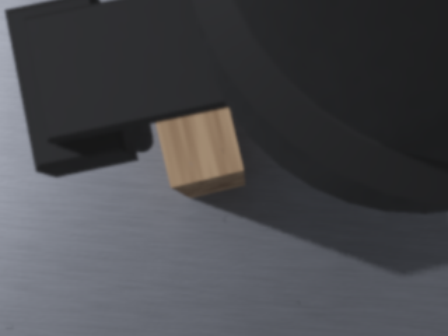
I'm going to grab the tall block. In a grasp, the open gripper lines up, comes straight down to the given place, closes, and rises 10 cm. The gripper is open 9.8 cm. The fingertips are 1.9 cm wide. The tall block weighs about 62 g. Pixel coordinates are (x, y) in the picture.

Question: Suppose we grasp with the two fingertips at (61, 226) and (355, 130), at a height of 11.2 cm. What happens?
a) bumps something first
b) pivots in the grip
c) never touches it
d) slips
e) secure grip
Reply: c
